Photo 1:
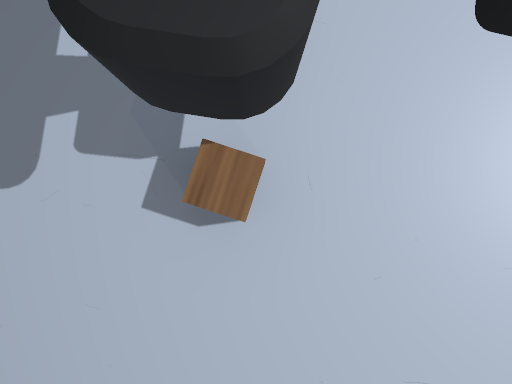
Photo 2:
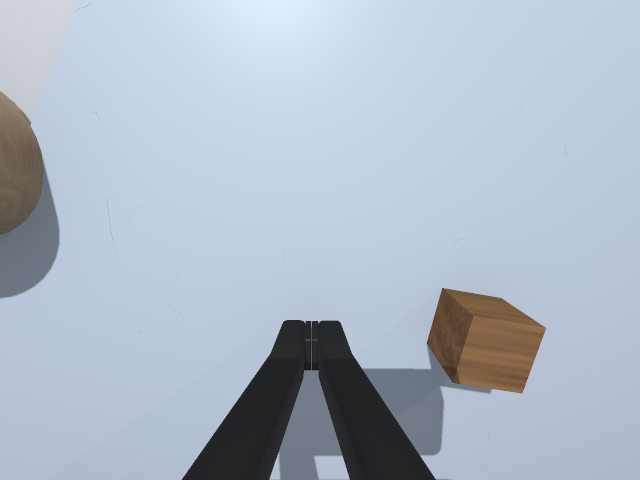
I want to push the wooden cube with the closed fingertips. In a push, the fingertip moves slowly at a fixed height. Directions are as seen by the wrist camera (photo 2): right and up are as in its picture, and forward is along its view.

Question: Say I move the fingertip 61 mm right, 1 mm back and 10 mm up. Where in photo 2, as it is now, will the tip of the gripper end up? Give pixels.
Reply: (467, 310)

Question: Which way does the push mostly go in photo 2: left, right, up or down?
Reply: right

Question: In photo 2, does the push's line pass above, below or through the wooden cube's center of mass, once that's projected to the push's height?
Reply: Above it

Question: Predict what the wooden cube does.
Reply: It slides, and turns clockwise by about 35° (seen from above).
